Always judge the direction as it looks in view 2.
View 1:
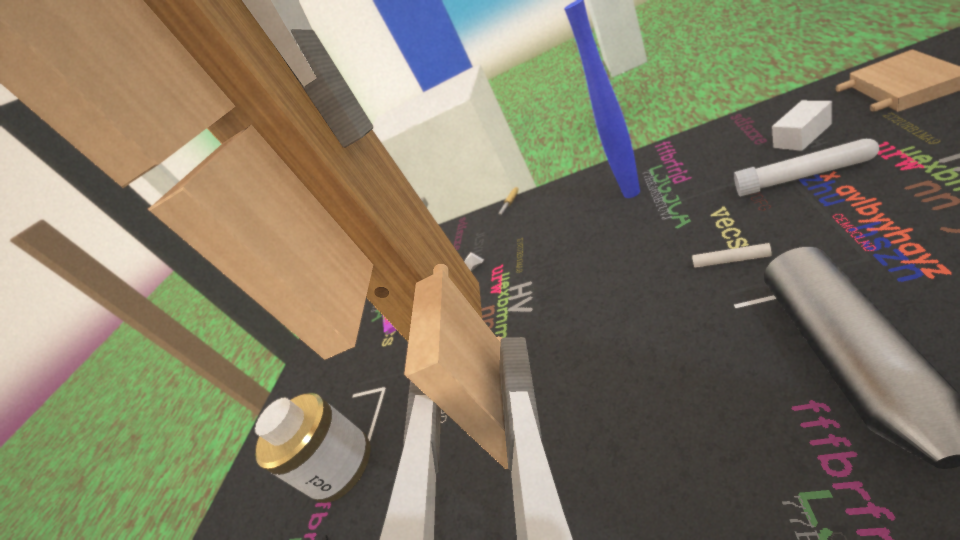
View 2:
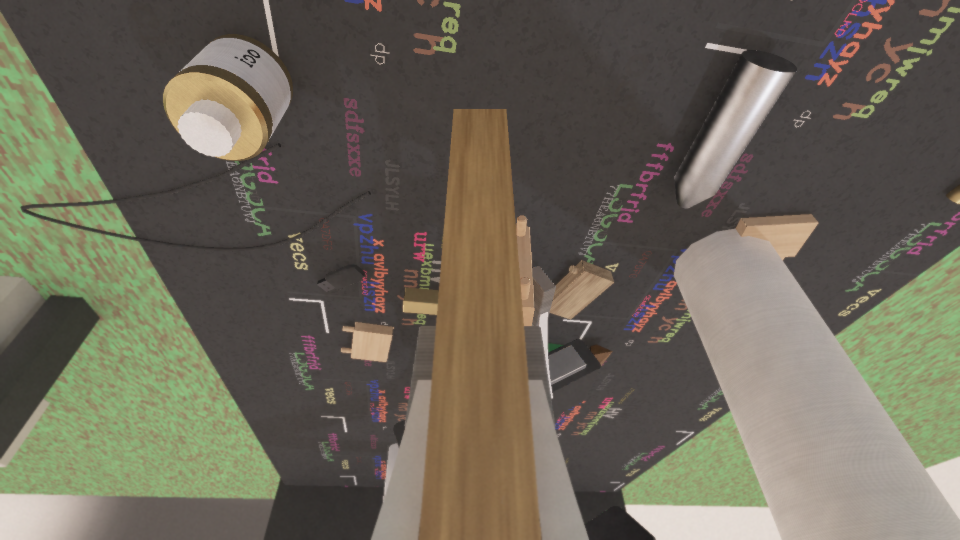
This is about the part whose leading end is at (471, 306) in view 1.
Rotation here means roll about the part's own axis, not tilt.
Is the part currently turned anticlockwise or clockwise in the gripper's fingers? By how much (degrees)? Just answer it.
29.6° clockwise

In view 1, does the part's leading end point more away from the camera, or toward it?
away
